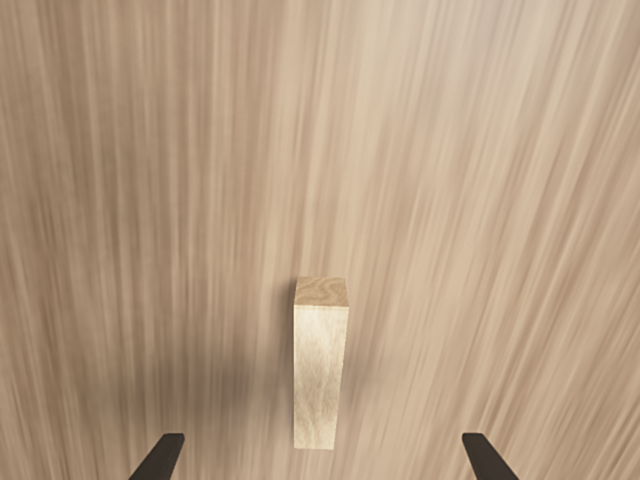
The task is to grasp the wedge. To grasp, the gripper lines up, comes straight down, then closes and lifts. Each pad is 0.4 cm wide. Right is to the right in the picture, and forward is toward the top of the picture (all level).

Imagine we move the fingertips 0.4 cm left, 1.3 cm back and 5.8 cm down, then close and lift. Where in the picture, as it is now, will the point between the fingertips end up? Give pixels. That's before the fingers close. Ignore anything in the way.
[315, 354]

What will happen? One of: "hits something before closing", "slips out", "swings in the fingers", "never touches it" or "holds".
holds

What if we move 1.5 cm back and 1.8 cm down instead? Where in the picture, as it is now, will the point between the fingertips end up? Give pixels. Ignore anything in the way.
[322, 426]

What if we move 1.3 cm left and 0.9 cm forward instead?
[282, 415]
